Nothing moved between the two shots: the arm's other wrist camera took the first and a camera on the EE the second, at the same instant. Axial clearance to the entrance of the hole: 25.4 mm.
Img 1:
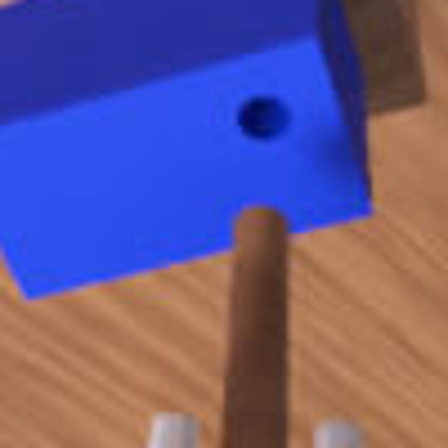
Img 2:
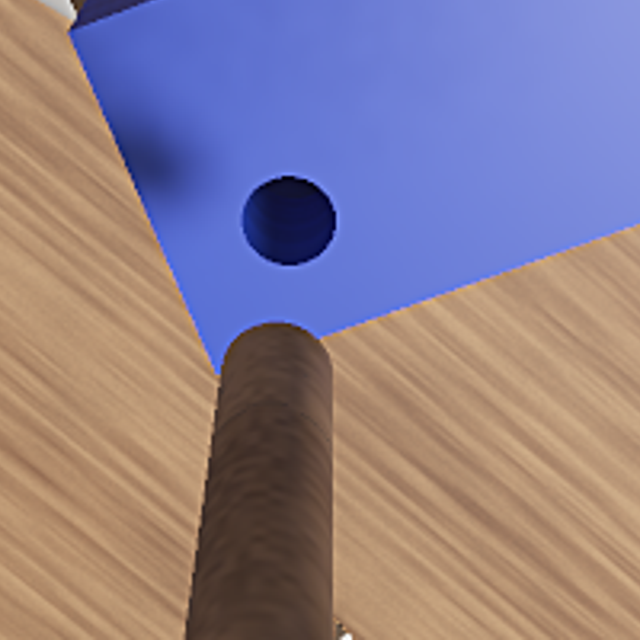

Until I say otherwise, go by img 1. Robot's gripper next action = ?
It's lined up and straight, so push it straight in.

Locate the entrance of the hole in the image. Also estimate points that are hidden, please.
[264, 118]

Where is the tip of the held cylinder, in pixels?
[261, 228]

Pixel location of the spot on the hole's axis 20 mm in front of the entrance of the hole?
[262, 202]

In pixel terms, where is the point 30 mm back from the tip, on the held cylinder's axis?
[256, 388]

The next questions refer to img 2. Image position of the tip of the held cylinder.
[276, 374]

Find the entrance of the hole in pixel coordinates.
[289, 221]

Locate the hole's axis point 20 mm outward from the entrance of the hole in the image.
[279, 336]

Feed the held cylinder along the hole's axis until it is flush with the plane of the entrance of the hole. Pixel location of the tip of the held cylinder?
[288, 220]

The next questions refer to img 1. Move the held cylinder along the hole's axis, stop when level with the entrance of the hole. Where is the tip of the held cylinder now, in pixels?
[264, 119]
